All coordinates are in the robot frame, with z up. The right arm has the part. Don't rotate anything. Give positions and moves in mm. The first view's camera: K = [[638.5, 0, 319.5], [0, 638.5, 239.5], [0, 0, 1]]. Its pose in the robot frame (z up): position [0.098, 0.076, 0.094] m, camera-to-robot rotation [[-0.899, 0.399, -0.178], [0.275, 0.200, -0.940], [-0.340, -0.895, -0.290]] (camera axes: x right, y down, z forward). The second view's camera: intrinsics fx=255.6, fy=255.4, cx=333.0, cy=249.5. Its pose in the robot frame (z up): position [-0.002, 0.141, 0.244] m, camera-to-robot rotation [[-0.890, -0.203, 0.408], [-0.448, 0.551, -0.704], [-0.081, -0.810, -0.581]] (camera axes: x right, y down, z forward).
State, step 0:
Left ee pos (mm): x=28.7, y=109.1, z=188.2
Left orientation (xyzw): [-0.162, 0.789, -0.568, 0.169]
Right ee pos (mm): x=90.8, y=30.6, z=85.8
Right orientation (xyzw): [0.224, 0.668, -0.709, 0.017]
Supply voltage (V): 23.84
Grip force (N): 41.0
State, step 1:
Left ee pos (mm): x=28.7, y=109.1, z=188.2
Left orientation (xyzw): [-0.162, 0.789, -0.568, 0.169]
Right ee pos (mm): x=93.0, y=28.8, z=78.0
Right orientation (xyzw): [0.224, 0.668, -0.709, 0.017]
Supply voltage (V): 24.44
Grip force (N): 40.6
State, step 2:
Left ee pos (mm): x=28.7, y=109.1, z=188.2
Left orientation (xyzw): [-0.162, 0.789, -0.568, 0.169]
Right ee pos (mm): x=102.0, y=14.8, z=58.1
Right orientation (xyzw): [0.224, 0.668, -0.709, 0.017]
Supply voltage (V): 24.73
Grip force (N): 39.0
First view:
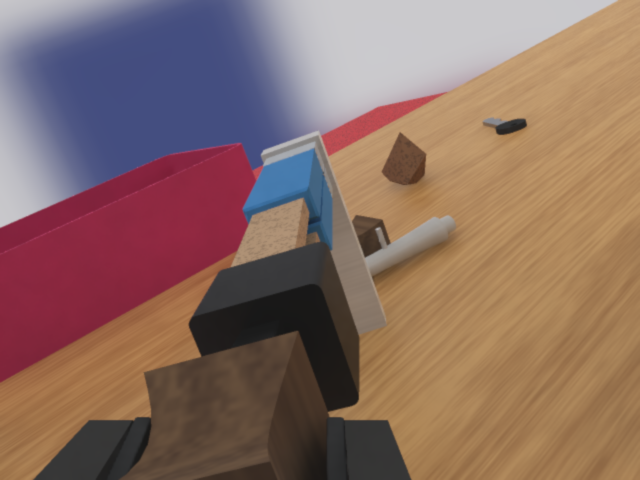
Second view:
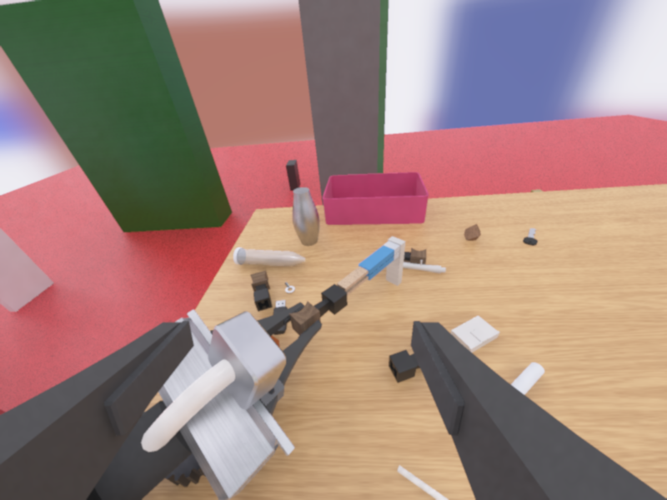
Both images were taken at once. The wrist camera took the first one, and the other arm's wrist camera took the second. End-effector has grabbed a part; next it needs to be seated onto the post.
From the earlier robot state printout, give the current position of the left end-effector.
x=28.7, y=109.1, z=188.2
